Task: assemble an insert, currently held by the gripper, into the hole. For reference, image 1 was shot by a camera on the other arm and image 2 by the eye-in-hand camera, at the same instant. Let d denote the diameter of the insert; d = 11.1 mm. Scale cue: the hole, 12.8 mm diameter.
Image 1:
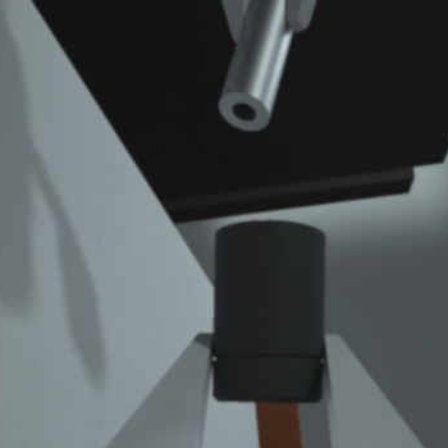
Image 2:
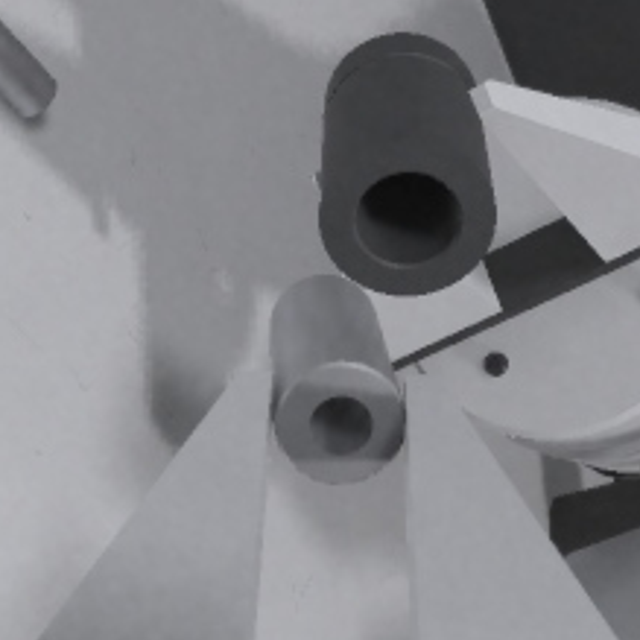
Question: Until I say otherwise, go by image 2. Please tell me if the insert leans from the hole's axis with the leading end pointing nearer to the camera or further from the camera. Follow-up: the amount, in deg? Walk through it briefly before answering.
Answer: Leading end at (323, 326)
20 mm back along its center line: (335, 395)
If it were straight, that would be at (319, 452)
The difference has a component of 50.2 px nearer to the camera
At about 8.69 px/mm, that's 50.2 / 8.69 = 5.8 mm
Its back end leans asin(5.8 / 20) = 17° that way, so its leading end points further from the camera
Answer: 17 degrees further
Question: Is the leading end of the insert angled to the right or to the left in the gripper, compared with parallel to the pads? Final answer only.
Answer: left
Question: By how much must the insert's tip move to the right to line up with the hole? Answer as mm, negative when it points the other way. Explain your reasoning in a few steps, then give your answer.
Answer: Leading end at (323, 326), hole at (407, 221)
Gap along the axis ≈ 29.3 mm
Pushed straight in, it lands at (329, 187)
Its miss has a component of 77.9 px to the left
Scale that way ≈ 8.23 px/mm
Offset = 77.9 / 8.23 = 9.5 mm
Answer: 9.5
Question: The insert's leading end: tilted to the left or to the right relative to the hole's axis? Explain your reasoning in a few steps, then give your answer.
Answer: Leading end at (323, 326)
20 mm back along its center line: (335, 395)
If it were straight, that would be at (319, 452)
The difference has a component of 18.4 px to the right
At about 11.15 px/mm, that's 18.4 / 11.15 = 1.7 mm
Its back end leans asin(1.7 / 20) = 5° that way, so its leading end points to the left
Answer: left
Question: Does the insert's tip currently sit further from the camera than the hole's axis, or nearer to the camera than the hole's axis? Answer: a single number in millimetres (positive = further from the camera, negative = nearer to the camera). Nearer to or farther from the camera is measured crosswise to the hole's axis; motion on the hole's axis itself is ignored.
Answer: -4.6
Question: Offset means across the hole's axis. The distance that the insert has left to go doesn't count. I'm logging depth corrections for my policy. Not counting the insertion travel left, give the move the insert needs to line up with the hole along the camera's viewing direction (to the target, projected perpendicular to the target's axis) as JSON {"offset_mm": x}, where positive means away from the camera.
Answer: {"offset_mm": 4.6}
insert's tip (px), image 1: (244, 112)
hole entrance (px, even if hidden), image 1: (270, 237)
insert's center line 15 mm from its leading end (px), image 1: (260, 55)
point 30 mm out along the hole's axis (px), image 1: (272, 86)
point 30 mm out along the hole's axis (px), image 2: (415, 366)
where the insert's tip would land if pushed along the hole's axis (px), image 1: (242, 248)
